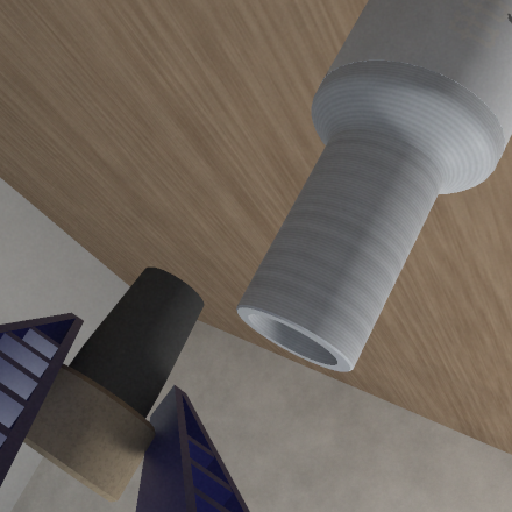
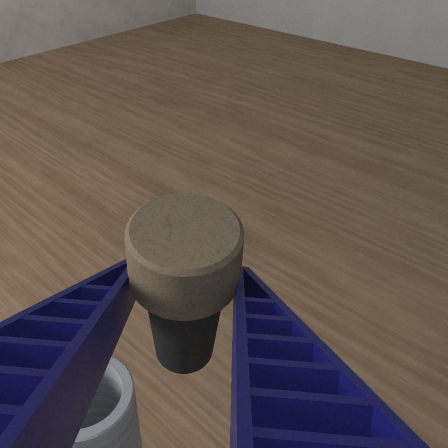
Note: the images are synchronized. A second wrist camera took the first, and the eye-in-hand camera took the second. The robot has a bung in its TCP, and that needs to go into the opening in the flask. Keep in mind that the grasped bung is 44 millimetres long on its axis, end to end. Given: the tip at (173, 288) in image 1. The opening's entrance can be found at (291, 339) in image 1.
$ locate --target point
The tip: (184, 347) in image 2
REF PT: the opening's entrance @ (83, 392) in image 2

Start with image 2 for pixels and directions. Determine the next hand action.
Swing the bung's rear end 7° away from the camera, pivoting on its tip. Shift the bung 2.70 cm left and 0.69 cm toward the camera. Then push it straight in.
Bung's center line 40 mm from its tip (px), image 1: (69, 449)
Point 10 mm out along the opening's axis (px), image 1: (268, 383)
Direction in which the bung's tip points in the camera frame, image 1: [0.54, -0.77, 0.35]
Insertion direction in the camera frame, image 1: [0.51, -0.83, 0.24]
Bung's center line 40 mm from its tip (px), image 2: (184, 240)
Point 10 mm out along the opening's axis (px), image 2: (77, 365)
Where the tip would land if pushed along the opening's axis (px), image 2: (184, 350)
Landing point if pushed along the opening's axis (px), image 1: (176, 283)
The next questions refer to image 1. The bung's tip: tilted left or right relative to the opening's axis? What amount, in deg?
Right, 2°
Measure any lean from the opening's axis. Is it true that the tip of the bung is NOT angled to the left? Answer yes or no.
yes
